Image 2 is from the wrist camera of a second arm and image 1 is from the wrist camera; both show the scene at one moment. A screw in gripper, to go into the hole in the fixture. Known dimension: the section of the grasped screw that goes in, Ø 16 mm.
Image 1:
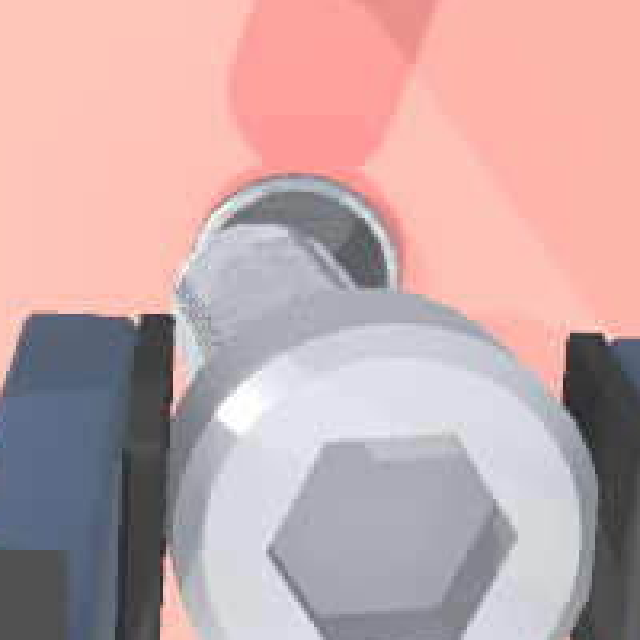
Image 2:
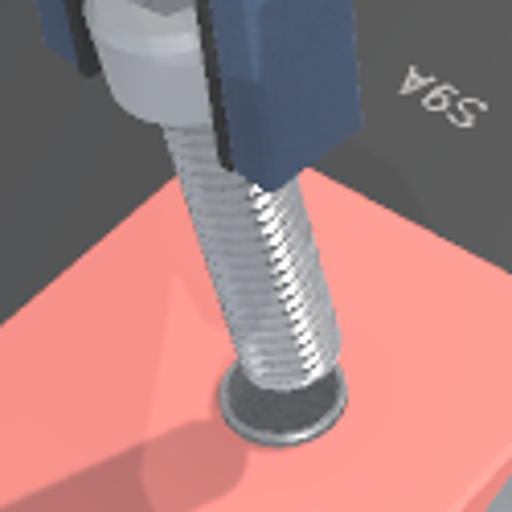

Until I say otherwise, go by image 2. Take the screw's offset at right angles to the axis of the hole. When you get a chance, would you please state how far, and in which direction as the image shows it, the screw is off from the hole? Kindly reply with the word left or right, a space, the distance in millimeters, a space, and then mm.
right 2.0 mm

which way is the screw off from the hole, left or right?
right

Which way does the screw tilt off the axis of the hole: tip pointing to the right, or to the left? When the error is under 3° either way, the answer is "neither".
right

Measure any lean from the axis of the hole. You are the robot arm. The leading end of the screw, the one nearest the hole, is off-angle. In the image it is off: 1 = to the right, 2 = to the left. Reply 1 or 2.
1

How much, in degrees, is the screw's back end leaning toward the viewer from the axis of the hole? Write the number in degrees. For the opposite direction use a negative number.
-1

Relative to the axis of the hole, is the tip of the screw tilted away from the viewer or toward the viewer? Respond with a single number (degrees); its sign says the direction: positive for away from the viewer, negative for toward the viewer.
-1

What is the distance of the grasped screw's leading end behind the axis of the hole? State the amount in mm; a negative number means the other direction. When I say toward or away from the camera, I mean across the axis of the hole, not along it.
-3.0
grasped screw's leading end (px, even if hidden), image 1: (258, 309)
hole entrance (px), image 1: (294, 283)
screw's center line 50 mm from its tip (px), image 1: (339, 451)
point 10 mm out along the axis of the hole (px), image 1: (298, 310)
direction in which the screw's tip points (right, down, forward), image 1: [-0.06, -0.23, 0.97]
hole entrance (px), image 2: (282, 388)
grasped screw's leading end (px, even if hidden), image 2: (291, 352)
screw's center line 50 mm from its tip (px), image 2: (216, 104)
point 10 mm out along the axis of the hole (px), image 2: (276, 346)
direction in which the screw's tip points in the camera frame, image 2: [0.21, 0.68, 0.70]
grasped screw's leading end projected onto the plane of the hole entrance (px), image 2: (297, 401)
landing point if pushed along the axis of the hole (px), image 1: (256, 278)

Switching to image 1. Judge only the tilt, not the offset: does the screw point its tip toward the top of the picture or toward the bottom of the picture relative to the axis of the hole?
down

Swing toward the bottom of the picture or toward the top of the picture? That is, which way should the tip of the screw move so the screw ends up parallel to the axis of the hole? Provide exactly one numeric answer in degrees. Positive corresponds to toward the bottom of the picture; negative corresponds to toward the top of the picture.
-4
